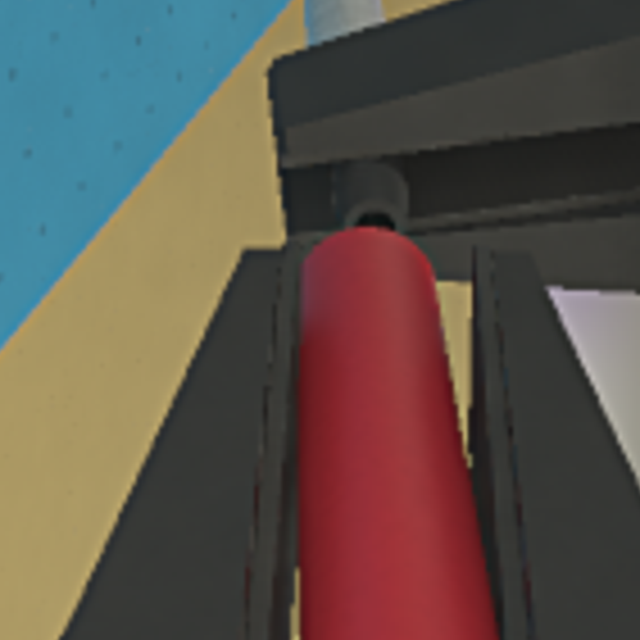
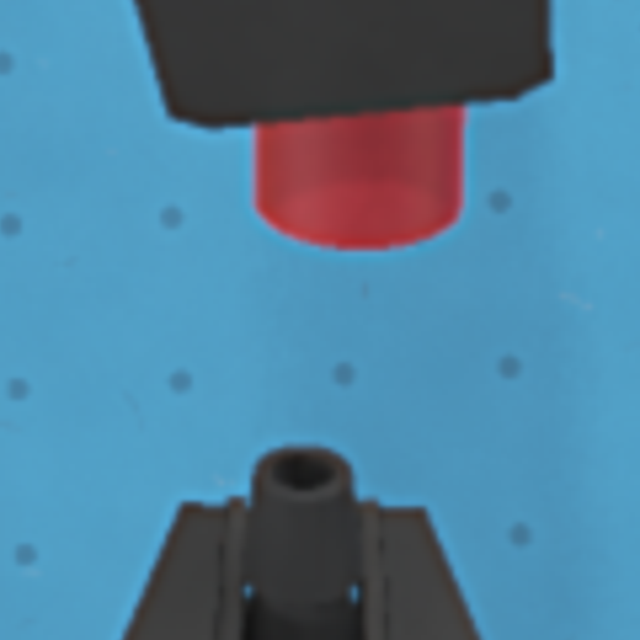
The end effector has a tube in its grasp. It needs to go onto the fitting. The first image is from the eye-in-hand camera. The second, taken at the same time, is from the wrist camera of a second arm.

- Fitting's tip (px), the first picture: (374, 228)
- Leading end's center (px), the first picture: (365, 289)
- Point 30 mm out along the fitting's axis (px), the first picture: (412, 491)
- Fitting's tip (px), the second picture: (302, 472)
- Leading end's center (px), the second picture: (357, 208)
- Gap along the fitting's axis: 12.5 mm
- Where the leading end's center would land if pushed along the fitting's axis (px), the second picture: (354, 457)
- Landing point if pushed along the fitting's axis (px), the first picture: (354, 200)
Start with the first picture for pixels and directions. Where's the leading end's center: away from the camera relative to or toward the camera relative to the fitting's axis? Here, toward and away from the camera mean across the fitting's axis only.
Toward
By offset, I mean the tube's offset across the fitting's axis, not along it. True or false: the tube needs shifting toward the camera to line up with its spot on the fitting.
False
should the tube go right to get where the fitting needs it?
yes
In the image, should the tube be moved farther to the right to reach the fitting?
Yes
